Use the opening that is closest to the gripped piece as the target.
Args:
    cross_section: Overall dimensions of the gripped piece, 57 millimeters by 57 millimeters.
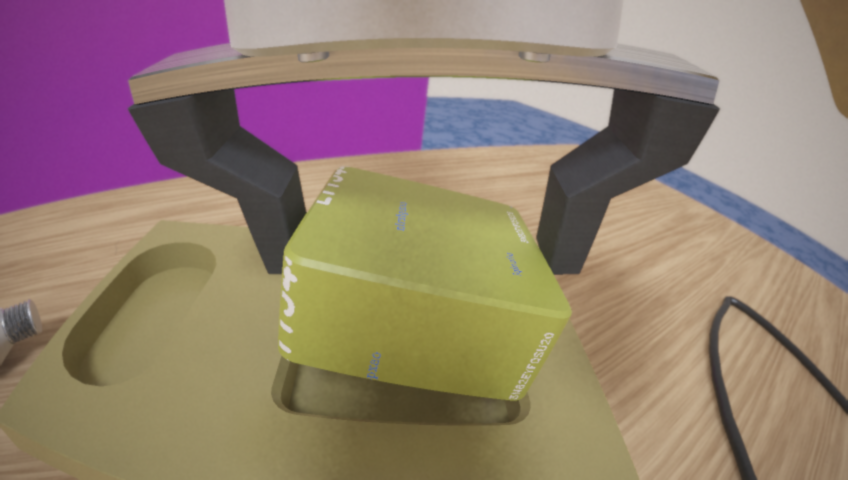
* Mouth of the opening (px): (403, 330)
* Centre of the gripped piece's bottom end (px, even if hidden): (408, 309)
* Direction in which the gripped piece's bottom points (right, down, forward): [-0.25, 0.87, 0.43]
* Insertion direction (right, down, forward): [-0.11, 0.87, 0.49]
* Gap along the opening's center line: 7.0 mm
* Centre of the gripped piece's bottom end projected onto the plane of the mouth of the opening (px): (405, 328)
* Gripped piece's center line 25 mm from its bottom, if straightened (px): (417, 226)
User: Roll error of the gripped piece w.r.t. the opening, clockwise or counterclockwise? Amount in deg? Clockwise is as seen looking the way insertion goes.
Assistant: Clockwise, 2°
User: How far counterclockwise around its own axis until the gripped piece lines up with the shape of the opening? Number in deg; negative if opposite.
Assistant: 2
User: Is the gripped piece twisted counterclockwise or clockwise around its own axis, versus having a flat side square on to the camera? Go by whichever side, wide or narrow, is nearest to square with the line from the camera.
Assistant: Counterclockwise
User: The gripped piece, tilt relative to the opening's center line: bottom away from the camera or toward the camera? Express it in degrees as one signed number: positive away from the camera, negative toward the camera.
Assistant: -3
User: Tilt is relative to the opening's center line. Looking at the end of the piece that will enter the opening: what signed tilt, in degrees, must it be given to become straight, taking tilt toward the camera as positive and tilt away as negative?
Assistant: -3°
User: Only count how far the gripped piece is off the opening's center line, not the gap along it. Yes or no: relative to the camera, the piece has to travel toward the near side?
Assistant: Yes
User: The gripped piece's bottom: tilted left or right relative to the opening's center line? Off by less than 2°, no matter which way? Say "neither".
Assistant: Left
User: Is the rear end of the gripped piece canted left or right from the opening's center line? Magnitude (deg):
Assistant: Right, 8°
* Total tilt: 9°
